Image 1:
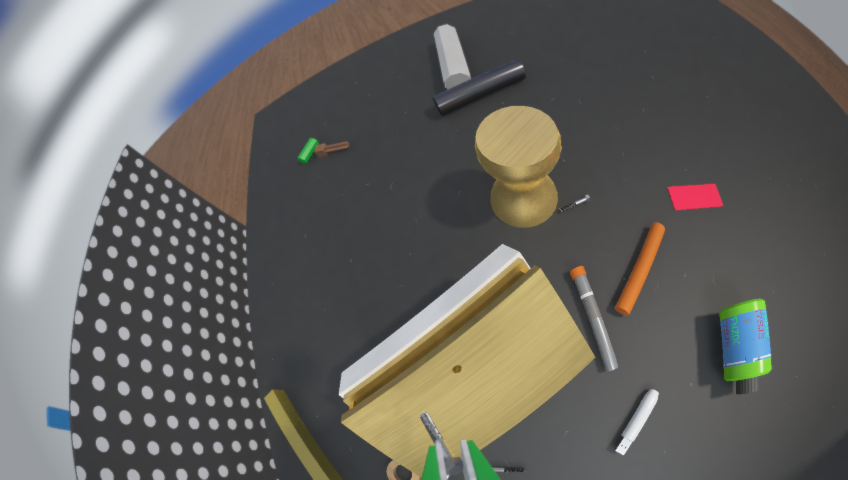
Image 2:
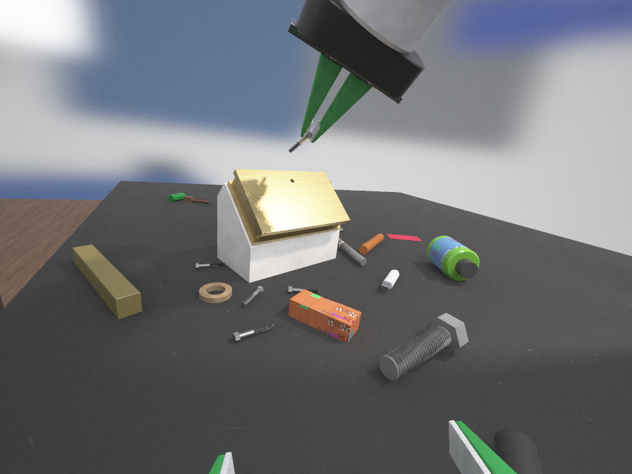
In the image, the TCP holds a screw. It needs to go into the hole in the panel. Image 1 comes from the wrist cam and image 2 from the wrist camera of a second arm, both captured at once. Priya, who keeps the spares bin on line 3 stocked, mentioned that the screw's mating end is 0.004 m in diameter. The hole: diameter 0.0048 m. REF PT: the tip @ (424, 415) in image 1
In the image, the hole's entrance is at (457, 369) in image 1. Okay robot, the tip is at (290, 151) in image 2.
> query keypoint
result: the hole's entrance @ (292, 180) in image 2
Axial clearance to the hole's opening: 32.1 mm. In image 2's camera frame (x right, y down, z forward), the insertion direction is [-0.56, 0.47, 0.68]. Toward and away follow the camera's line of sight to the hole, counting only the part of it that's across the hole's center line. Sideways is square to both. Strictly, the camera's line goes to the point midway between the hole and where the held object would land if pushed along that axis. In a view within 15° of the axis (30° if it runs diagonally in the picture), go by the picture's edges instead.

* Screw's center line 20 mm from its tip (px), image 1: (443, 449)
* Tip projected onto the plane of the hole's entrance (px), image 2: (276, 170)
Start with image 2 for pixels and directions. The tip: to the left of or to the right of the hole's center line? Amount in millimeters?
20.9 mm left
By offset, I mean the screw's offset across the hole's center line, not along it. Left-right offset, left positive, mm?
20.9 mm
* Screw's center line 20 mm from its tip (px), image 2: (302, 140)
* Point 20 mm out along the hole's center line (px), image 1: (468, 392)
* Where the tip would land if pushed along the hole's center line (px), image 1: (414, 373)
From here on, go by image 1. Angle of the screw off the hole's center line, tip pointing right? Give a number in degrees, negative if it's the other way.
-10
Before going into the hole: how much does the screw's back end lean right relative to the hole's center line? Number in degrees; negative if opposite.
10
